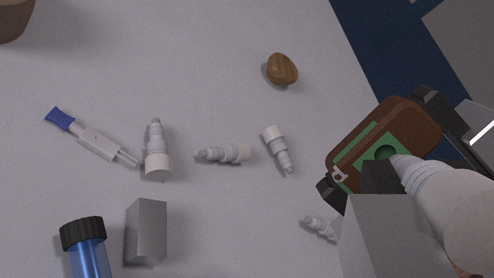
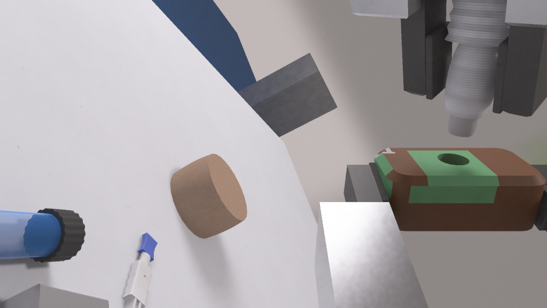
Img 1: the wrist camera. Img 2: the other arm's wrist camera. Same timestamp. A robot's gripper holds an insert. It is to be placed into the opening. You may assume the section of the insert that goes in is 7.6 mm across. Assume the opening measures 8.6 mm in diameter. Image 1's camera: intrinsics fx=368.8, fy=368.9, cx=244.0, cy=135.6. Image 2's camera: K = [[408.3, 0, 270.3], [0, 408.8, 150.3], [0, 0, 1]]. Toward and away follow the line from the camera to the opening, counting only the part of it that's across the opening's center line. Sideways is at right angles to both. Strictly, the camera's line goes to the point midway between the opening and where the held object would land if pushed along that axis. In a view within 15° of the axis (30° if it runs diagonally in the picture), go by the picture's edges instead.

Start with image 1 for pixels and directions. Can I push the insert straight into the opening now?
No. Shift the insert 1 mm to the left. Then push it straight in.
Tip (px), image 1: [395, 163]
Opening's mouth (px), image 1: [385, 155]
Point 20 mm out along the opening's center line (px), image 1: [406, 172]
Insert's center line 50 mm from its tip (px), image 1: [480, 225]
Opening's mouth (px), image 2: [453, 159]
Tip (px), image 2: [460, 133]
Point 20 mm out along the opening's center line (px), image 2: [465, 91]
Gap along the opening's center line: 8 mm
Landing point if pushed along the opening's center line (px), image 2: [455, 160]
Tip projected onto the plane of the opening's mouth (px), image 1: [387, 156]
